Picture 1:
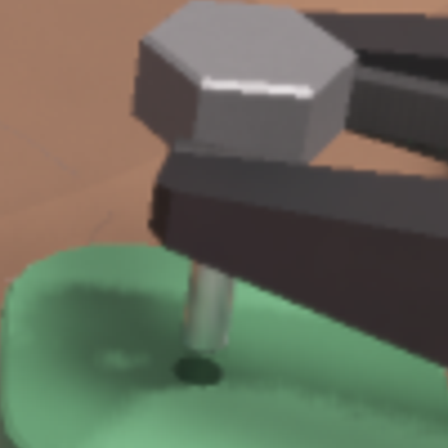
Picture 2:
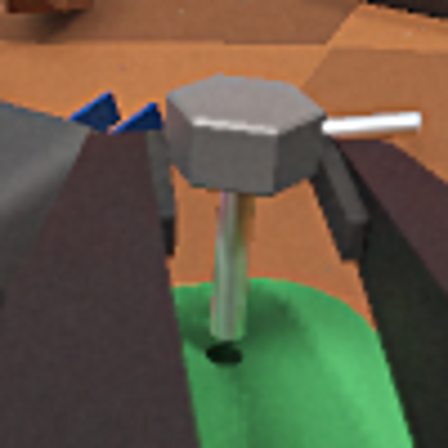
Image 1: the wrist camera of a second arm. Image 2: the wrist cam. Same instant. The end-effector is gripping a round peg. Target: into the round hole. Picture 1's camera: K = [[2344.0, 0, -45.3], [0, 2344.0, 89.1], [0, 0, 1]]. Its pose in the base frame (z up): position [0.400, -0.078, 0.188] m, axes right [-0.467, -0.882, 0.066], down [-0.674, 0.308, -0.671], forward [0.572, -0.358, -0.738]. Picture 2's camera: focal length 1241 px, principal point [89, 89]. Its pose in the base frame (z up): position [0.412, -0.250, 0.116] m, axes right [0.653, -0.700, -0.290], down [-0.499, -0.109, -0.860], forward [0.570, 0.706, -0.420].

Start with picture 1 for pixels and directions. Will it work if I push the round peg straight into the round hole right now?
Yes. It's lined up and straight, so guide it straight in.
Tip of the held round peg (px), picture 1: [202, 346]
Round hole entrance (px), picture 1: [198, 371]
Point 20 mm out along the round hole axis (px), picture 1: [229, 172]
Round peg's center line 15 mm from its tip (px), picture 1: [225, 196]
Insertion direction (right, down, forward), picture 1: [-0.08, 0.88, 0.47]
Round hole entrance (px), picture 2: [224, 355]
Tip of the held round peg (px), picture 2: [226, 336]
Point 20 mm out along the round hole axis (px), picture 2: [236, 200]
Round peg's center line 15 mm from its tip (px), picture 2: [235, 220]
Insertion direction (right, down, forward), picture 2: [-0.03, 0.93, 0.35]
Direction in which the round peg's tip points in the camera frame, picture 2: [-0.03, 0.94, 0.35]
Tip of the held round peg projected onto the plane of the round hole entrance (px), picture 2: [224, 355]
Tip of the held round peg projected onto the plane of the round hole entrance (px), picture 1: [198, 370]
